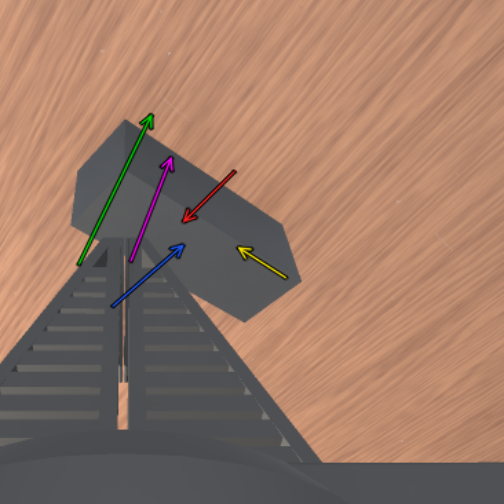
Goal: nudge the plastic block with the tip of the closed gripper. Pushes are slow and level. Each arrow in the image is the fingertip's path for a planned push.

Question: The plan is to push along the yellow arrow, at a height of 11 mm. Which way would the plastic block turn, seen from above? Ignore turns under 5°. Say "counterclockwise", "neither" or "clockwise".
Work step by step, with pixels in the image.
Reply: The push goes from (285, 277) to (239, 248).
In the image, it goes mostly left.
The center of mass is at (187, 224). Projected to the push's height, it's at (185, 214).
The push's line passes through the center of mass.
Pushing left, through the center of mass, slides it with almost no turn.
Answer: neither
